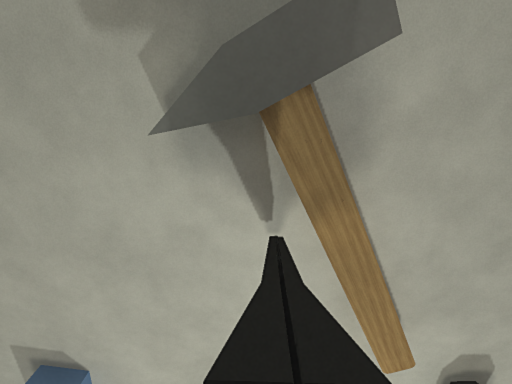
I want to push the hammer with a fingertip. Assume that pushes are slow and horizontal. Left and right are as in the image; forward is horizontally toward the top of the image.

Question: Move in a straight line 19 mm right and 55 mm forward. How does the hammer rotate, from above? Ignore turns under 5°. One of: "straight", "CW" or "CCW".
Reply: CCW

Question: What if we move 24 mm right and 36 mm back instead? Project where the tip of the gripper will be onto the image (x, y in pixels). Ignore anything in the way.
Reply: (309, 291)

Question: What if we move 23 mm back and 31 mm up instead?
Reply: (278, 319)

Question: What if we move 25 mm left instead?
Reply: (234, 246)

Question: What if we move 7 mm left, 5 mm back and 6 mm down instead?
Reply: (263, 247)

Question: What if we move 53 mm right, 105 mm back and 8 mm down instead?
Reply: (334, 345)

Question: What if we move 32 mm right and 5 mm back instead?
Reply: (327, 254)
